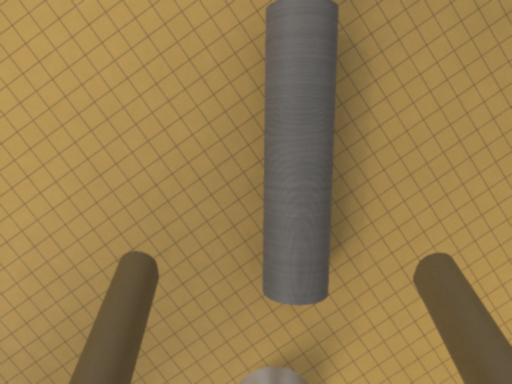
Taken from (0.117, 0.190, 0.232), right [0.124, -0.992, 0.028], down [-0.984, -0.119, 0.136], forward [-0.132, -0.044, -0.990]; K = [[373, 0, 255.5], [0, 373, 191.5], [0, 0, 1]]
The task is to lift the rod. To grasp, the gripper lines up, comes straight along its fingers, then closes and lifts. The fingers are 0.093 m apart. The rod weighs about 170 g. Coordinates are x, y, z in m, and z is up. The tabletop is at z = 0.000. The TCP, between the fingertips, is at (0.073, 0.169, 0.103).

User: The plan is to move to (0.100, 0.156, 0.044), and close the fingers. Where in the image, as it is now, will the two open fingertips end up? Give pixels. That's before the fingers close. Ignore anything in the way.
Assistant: (215, 181) and (397, 182)

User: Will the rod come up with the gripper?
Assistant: No
